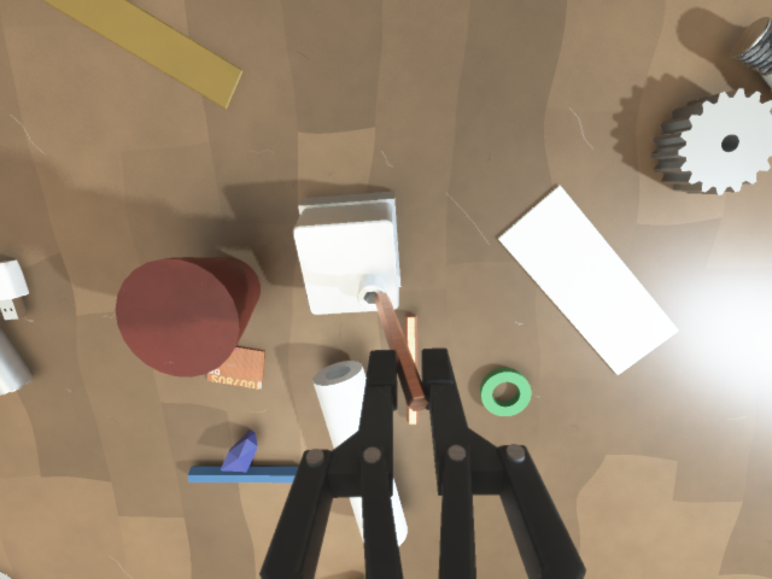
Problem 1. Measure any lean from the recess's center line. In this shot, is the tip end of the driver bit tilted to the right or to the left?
It's tilted to the left.
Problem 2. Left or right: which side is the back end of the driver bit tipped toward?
Right
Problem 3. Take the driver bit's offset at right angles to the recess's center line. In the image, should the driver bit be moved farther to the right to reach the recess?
No
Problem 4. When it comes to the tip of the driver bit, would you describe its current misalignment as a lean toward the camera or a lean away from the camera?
Away
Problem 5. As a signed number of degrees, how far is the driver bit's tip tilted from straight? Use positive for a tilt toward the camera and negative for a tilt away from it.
-2°
